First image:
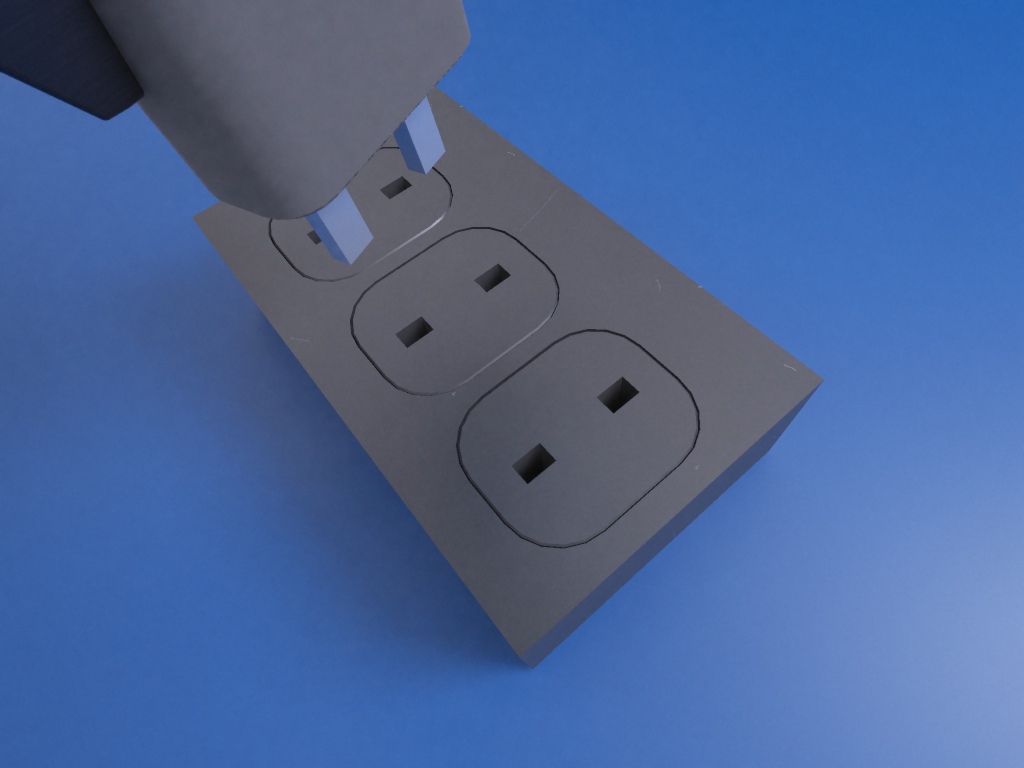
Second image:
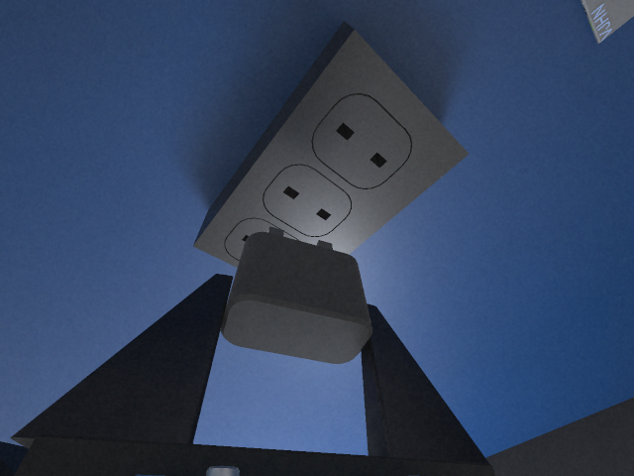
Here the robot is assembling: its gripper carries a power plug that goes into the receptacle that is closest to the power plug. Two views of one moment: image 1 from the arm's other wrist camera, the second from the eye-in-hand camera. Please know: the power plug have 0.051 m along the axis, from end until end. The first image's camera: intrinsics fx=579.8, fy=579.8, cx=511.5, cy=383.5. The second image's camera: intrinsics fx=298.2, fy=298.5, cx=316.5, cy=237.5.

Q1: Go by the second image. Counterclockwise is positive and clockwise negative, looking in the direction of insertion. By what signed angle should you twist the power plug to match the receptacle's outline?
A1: -20°
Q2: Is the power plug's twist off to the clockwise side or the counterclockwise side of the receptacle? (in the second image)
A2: counterclockwise
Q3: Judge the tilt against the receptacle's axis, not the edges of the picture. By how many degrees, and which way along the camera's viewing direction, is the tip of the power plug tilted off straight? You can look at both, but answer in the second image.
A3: 6° away from the camera
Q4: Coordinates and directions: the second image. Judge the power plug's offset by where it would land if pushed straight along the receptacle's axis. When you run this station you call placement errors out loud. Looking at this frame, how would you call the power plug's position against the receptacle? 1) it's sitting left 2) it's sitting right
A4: 1
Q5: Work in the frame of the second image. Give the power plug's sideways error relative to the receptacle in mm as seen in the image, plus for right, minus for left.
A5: -3.8 mm
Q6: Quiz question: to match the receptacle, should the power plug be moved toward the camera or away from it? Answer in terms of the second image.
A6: Away from it
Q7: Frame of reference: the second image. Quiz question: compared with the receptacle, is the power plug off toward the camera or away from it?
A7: Toward it
